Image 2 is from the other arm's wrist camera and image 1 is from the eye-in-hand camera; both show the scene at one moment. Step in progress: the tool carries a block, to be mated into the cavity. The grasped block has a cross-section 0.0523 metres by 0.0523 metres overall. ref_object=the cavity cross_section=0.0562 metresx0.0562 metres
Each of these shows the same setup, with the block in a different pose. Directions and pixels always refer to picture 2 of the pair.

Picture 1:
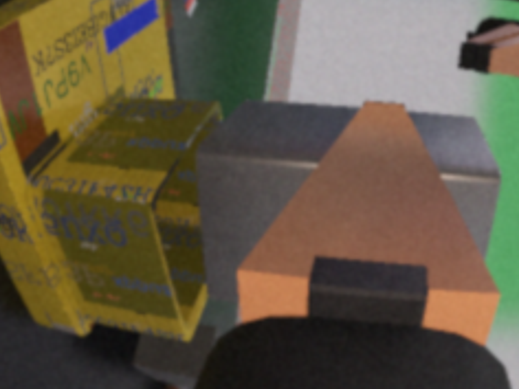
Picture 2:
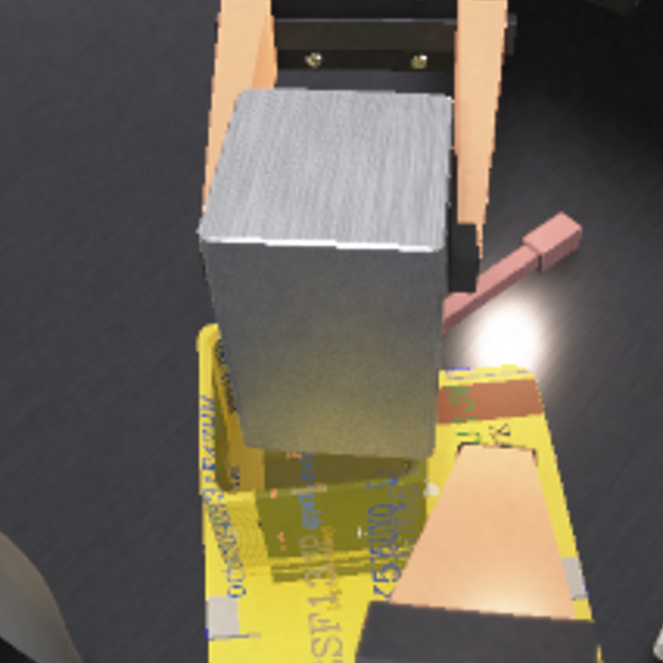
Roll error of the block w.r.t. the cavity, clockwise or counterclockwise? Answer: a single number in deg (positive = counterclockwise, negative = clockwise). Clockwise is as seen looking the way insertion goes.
-11

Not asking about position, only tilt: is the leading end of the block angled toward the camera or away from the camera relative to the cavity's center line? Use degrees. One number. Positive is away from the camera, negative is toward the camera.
0

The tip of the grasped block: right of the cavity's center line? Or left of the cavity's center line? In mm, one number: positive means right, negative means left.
+11.9
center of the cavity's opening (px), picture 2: (307, 398)
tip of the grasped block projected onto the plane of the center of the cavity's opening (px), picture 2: (348, 398)

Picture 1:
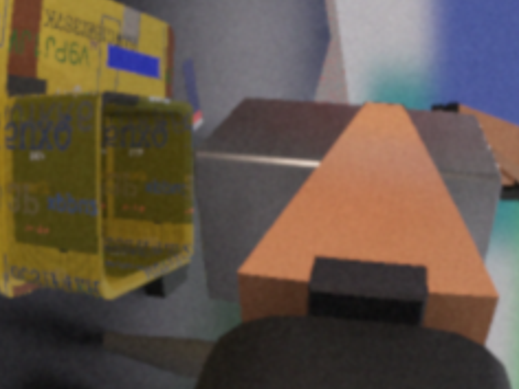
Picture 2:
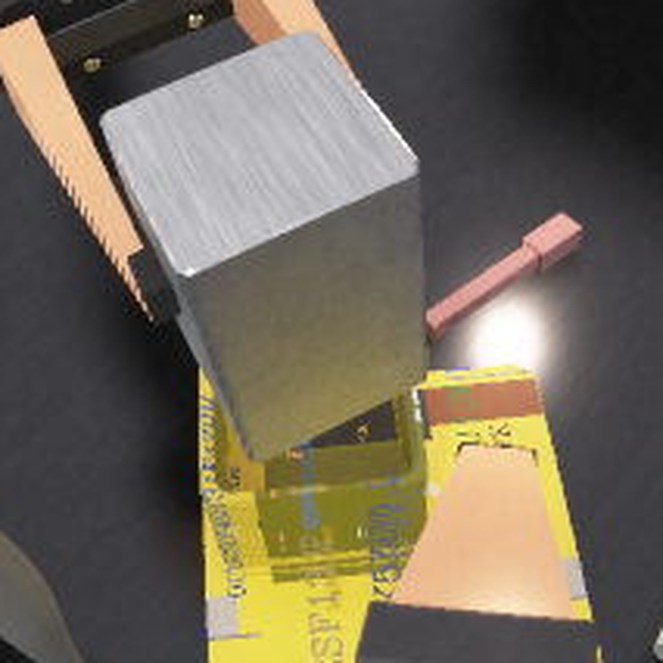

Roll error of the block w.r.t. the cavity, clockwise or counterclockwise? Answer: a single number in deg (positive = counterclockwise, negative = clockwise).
+21

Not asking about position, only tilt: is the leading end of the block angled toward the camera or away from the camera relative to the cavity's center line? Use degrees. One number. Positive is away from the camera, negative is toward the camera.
+5

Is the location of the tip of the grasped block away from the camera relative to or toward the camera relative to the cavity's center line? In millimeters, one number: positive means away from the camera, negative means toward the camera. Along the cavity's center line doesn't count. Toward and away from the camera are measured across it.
-3.0
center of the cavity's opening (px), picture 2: (307, 398)
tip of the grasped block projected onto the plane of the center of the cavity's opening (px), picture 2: (307, 407)

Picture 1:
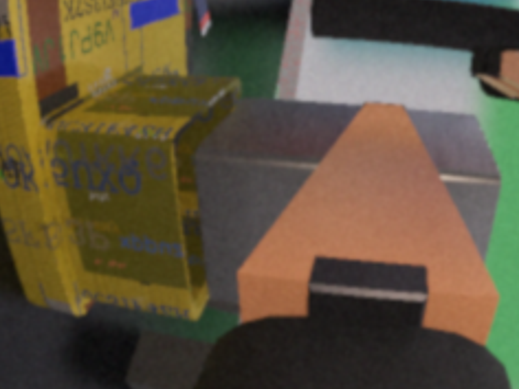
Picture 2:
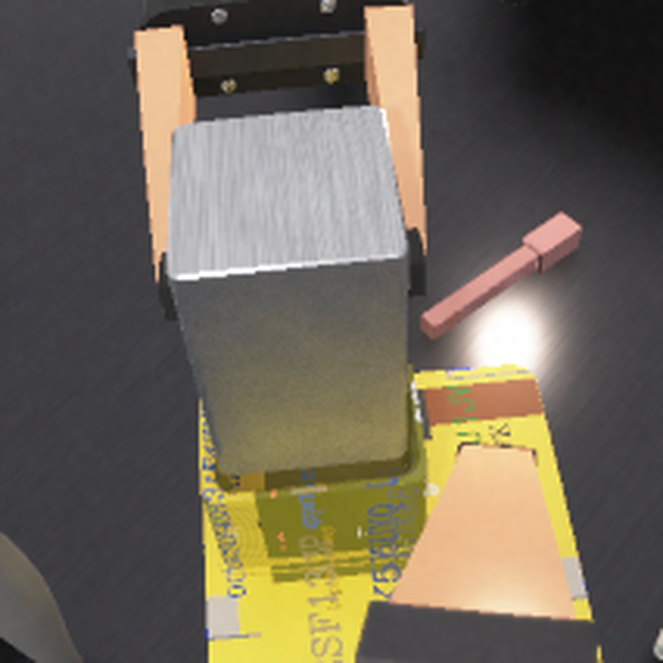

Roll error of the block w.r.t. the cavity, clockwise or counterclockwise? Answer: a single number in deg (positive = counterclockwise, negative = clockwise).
0

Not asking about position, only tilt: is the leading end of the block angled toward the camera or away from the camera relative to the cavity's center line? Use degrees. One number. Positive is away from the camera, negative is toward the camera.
0

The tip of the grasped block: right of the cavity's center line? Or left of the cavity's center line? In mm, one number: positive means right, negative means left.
0.0

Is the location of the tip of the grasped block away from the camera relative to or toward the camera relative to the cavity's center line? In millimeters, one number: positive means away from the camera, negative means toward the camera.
0.0
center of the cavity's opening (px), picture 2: (307, 398)
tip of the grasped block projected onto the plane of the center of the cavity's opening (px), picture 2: (307, 398)
